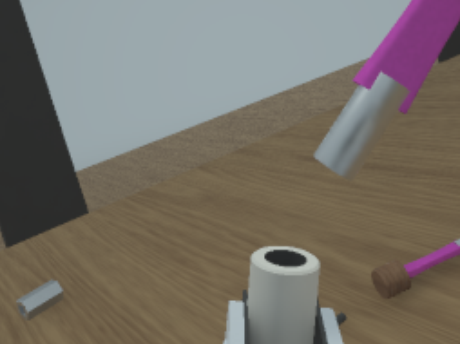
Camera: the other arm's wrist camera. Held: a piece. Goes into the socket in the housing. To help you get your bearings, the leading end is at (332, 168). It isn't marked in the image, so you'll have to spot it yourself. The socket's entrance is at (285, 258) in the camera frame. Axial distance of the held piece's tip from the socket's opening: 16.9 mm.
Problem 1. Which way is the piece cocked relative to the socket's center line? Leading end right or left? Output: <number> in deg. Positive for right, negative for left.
-28
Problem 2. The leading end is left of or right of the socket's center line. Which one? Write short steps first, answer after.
Leading end at (332, 168), socket at (285, 258)
Gap along the axis ≈ 16.9 mm
Pushed straight in, it lands at (322, 280)
Its miss has a component of 38.6 px right
Scale that way ≈ 6.58 px/mm
Offset = 38.6 / 6.58 = 5.9 mm
=> right
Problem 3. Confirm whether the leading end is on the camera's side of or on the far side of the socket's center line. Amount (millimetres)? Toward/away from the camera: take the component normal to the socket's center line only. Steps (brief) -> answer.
Leading end at (332, 168), socket at (285, 258)
Gap along the axis ≈ 16.9 mm
Pushed straight in, it lands at (322, 280)
Its miss has a component of 17.5 px towards the camera
Scale that way ≈ 2.61 px/mm
Offset = 17.5 / 2.61 = 6.7 mm
=> 6.7 mm to the camera's side
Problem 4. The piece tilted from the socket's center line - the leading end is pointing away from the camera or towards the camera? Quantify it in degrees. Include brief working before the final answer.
If it were straight, the piece would be seen about 77° from end-on
It's seen about 85° from end-on
Its tail end leans 85 - 77 = 8° away from the camera, so its leading end points towards the camera
=> 8 degrees towards
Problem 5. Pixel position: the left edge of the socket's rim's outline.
(264, 255)
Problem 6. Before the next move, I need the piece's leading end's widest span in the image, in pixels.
47
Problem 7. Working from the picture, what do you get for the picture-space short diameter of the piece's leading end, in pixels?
4
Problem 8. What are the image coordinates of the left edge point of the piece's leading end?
(313, 155)
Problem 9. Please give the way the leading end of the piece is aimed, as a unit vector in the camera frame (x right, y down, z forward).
[-0.54, 0.84, 0.03]
